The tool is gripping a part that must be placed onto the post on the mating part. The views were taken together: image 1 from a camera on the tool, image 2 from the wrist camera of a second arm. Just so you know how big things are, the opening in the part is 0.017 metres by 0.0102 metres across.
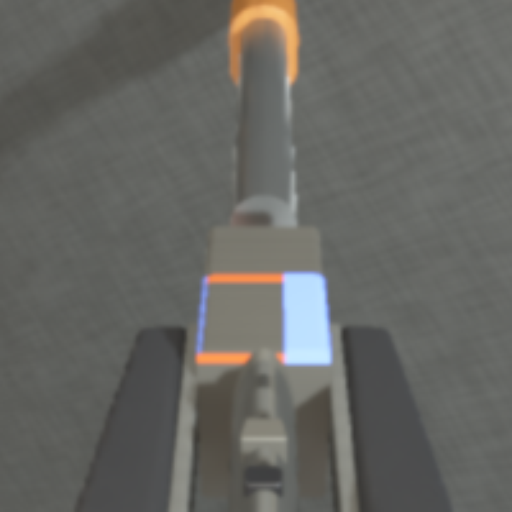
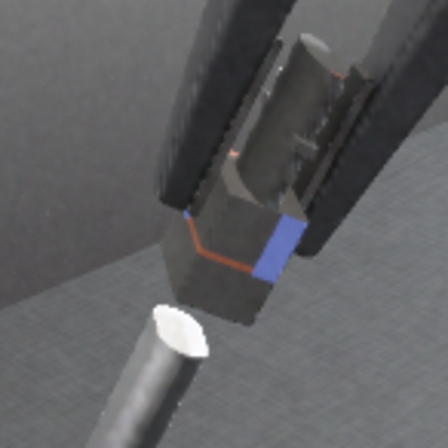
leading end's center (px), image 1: (263, 292)
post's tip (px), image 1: (263, 244)
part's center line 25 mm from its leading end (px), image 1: (263, 475)
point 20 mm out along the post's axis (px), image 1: (263, 362)
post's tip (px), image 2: (180, 331)
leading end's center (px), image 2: (204, 285)
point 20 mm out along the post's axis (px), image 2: (233, 228)
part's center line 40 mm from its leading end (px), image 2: (321, 59)
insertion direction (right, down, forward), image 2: [-0.41, 0.76, 0.51]
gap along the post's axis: 9.1 mm
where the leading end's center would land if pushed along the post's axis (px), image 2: (180, 331)
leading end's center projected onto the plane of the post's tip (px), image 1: (263, 244)
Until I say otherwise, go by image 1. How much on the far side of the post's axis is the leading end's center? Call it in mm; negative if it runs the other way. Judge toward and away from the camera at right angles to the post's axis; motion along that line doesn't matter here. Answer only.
0.0
